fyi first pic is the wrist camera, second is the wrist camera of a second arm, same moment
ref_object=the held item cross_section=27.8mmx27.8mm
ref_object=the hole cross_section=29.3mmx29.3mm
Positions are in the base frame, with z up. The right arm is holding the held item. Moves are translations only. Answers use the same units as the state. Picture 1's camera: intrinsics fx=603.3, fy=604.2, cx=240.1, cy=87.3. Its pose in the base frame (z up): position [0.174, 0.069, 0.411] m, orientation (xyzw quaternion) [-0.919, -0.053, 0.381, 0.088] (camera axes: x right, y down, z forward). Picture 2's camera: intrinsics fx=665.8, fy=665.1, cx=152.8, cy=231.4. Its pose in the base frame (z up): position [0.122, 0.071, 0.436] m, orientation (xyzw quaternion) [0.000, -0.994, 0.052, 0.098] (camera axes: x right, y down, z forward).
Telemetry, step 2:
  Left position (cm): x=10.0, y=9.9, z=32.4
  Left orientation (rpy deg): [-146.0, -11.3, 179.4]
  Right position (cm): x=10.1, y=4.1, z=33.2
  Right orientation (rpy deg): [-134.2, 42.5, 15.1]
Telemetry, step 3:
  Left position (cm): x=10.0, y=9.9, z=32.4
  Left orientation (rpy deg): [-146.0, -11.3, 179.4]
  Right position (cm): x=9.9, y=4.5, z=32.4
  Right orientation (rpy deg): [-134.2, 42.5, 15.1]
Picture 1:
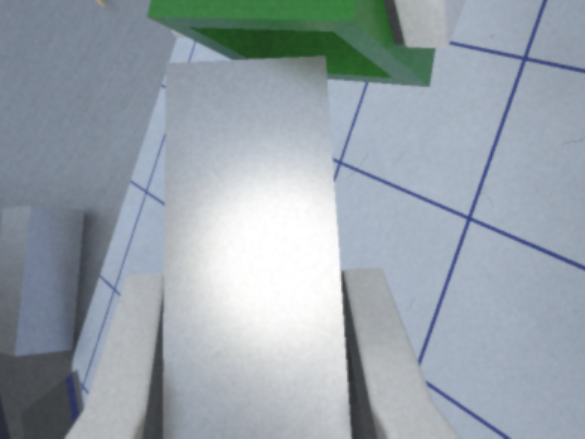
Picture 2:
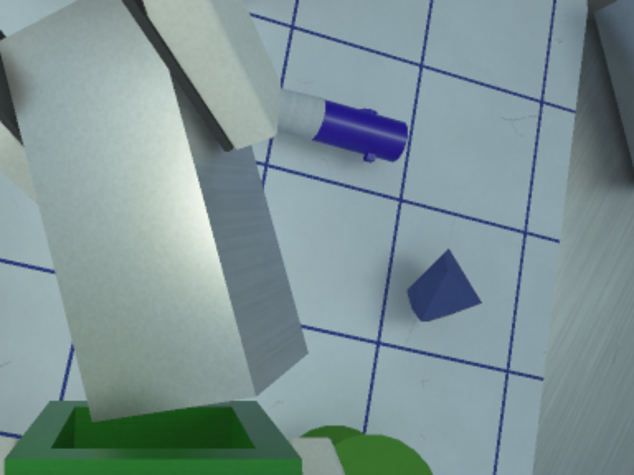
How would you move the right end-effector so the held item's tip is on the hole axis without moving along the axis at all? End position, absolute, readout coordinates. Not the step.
x=10.8, y=4.5, z=32.2

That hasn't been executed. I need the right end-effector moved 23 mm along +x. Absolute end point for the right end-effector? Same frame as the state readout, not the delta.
x=12.2, y=4.5, z=32.4
